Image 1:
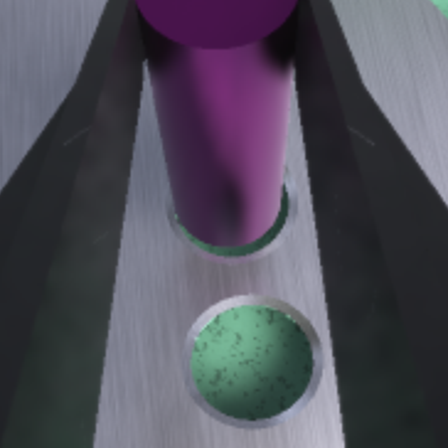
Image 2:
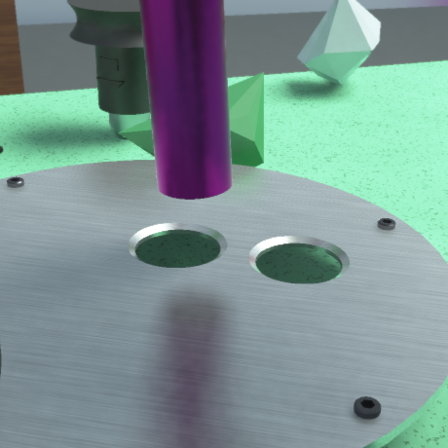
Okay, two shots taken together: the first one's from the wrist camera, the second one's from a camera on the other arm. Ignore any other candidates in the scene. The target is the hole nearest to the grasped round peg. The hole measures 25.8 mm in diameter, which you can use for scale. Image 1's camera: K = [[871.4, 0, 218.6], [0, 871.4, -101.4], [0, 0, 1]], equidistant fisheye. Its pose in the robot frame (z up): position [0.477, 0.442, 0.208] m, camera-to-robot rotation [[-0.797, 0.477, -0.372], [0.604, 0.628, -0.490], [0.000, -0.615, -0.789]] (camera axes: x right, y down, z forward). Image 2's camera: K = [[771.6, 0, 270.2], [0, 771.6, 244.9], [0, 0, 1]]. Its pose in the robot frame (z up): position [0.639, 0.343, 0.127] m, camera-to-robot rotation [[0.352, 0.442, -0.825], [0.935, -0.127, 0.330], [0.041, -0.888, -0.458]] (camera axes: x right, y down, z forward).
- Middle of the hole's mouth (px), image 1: [231, 200]
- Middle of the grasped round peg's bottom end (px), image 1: [227, 197]
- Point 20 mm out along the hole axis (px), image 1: [233, 170]
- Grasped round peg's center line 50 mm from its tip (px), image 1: [221, 74]
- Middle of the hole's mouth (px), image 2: [177, 244]
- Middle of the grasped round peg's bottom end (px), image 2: [195, 184]
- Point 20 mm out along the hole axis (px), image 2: [176, 182]
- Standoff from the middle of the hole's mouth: 21.0 mm
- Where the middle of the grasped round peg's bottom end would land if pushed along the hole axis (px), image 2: [195, 249]
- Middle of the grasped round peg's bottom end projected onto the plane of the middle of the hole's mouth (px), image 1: [226, 226]

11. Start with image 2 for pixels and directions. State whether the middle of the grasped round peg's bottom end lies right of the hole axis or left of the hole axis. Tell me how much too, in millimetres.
Right, 5.2 mm

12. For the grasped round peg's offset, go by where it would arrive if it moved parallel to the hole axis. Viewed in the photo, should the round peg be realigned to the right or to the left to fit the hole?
Left

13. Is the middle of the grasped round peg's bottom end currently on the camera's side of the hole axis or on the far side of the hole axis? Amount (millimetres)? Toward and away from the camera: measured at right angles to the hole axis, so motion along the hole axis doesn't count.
Camera's side, 3.5 mm

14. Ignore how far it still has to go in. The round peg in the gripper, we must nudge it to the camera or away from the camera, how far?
Away from the camera, 3.5 mm.
